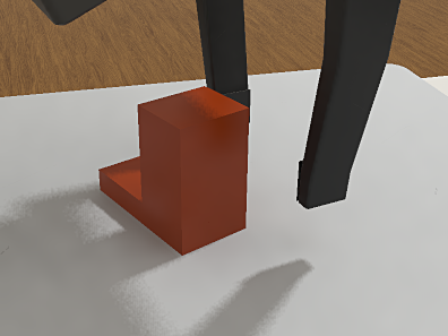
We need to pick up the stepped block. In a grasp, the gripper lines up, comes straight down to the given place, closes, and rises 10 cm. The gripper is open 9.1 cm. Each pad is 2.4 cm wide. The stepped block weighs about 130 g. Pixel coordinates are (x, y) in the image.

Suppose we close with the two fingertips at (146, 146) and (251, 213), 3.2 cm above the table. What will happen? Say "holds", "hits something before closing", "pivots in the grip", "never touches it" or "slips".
holds
